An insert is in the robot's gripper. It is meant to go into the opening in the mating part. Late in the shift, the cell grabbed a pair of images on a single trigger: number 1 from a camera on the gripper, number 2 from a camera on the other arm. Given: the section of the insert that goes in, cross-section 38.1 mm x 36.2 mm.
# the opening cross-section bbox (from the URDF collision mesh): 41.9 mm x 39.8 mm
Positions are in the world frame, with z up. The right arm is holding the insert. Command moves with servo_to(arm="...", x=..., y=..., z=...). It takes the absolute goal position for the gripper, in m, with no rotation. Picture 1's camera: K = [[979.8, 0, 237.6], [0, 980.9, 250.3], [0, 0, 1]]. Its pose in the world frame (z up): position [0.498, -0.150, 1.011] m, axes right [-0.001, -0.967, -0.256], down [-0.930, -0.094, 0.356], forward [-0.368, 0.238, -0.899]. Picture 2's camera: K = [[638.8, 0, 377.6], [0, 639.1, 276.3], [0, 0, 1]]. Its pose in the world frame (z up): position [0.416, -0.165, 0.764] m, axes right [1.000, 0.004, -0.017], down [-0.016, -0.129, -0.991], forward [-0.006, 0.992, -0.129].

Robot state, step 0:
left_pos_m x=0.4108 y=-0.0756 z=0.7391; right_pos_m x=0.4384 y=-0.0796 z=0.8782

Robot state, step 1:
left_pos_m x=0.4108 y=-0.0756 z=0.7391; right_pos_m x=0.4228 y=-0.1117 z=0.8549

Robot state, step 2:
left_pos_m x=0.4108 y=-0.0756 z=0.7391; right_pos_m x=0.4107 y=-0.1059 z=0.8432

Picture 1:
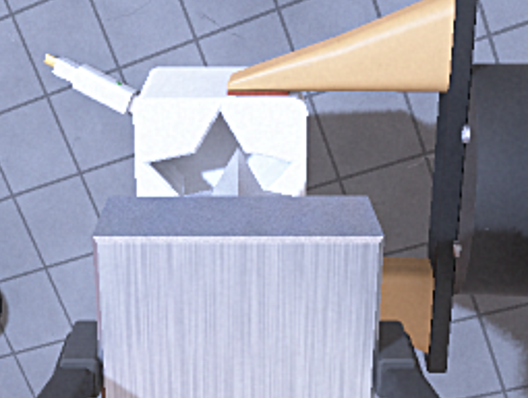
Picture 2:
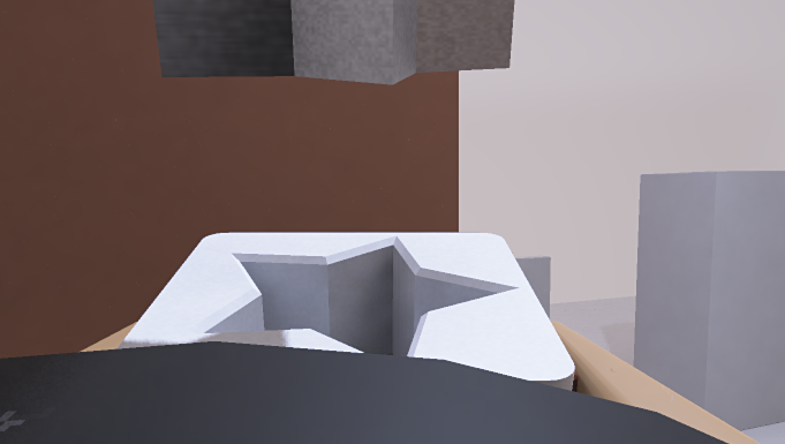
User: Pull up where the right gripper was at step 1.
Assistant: x=0.4228 y=-0.1117 z=0.8549

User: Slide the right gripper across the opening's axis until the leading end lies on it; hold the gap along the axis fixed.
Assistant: servo_to(arm="right", x=0.4114, y=-0.1011, z=0.8445)
